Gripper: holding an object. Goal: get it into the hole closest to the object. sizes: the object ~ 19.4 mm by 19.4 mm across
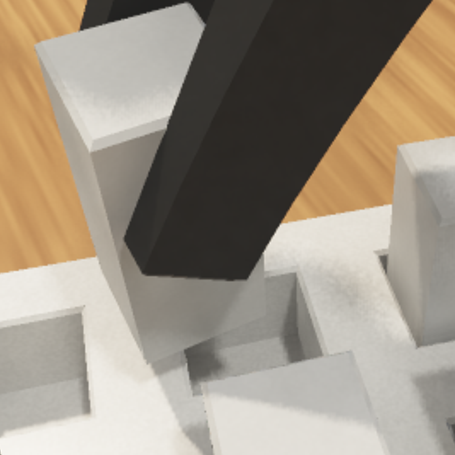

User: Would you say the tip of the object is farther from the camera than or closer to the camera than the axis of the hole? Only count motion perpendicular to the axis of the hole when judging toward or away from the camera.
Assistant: Closer

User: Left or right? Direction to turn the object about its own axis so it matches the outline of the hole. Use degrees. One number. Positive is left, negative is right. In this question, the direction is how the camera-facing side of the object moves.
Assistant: 13.7

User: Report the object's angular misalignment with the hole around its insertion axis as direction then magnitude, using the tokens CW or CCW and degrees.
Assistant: CCW 13.7

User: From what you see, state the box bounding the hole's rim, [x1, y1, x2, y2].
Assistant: [172, 268, 327, 393]

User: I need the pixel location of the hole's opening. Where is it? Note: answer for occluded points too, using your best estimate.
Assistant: (247, 326)

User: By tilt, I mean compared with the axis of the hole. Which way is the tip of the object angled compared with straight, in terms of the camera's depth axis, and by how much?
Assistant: Away from the camera, 6.3°

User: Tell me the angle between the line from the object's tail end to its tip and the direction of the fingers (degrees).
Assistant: 32.8 degrees

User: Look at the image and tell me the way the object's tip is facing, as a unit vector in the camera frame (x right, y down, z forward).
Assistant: [-0.06, 0.59, 0.81]

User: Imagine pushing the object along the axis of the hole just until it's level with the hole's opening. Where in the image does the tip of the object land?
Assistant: (191, 339)

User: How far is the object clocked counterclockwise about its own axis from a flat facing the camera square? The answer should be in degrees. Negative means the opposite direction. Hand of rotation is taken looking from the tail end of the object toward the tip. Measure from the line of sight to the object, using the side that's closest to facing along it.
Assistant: 14.8

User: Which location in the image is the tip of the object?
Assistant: (183, 295)

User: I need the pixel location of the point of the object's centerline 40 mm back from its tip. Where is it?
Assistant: (149, 100)
